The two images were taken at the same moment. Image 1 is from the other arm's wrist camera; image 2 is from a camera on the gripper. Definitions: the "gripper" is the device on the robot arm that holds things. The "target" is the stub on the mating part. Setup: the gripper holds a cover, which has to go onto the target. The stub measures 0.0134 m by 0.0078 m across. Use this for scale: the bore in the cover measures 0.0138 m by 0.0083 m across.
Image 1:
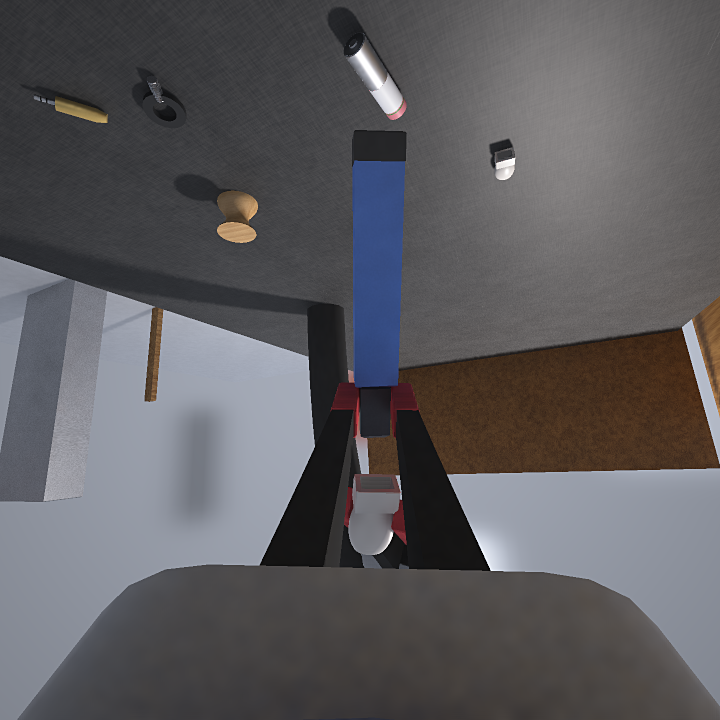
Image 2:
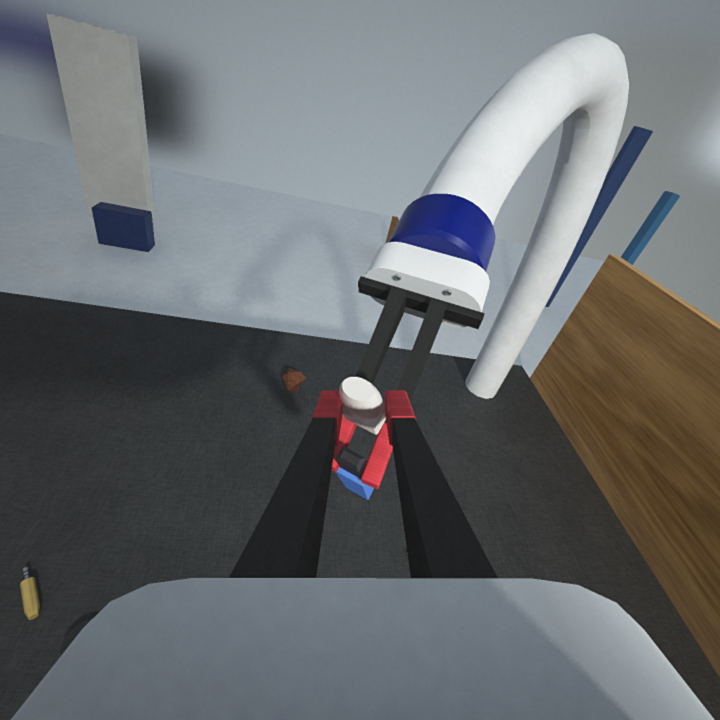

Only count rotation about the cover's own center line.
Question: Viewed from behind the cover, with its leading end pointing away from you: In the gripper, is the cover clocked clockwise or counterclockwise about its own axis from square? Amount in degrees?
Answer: 30° clockwise
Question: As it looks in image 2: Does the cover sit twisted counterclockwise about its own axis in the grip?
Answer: no
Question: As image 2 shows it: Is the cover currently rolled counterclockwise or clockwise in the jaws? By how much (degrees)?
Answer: 30° clockwise
